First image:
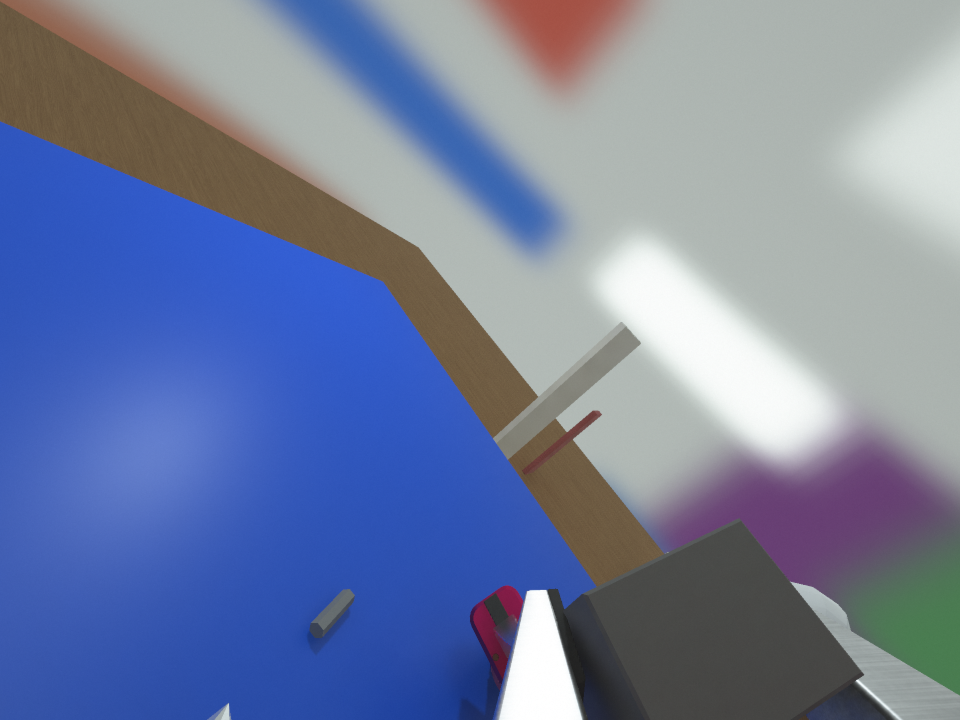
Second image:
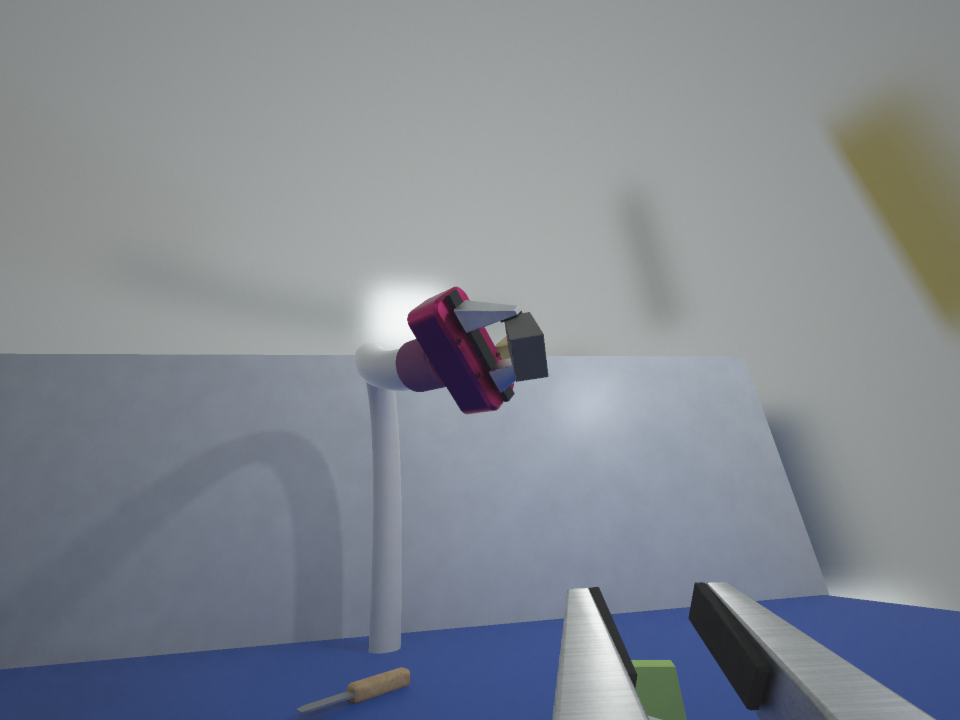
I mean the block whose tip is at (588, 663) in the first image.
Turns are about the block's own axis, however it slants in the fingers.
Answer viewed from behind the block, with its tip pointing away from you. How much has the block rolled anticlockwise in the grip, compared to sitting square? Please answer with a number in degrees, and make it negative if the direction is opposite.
+19
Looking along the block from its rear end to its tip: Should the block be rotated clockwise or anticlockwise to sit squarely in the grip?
Clockwise
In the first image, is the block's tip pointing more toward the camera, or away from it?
Away
